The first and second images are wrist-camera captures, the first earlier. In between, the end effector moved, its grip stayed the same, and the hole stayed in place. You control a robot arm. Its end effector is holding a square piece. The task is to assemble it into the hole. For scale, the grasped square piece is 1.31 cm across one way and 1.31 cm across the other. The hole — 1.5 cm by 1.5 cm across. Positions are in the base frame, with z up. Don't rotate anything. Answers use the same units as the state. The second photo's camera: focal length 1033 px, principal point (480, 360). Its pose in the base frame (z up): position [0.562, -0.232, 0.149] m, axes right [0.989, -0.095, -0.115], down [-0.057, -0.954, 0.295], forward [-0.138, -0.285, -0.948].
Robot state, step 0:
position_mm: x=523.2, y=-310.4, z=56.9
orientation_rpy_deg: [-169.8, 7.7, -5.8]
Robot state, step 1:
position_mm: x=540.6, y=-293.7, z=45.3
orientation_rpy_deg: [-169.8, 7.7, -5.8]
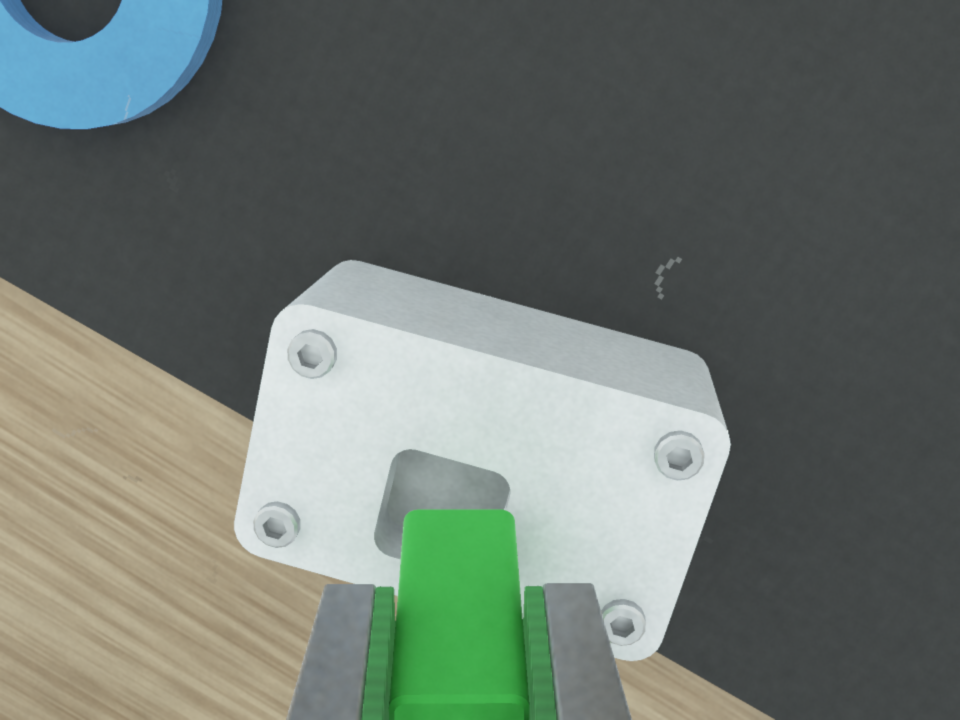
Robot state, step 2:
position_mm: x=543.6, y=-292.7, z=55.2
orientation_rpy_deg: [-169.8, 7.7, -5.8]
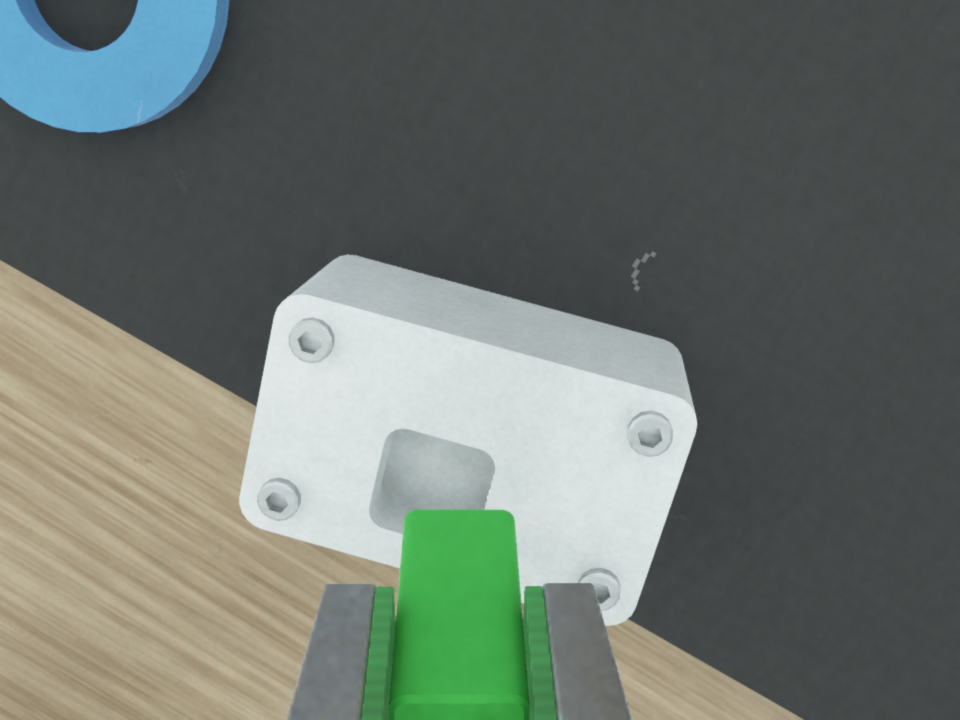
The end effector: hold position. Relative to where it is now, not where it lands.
x=0.0, y=0.0, z=0.0
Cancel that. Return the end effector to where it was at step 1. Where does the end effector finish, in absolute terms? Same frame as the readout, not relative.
x=540.6, y=-293.7, z=45.3
